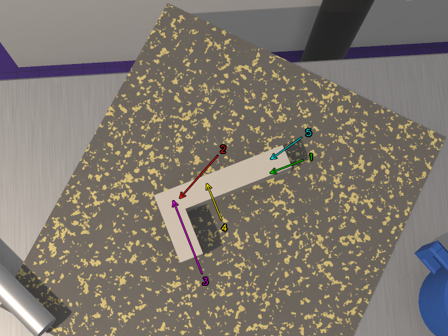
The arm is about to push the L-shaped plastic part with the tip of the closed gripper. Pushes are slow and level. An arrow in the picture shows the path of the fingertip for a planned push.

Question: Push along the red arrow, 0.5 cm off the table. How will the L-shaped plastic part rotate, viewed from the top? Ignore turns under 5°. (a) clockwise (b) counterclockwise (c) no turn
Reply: b
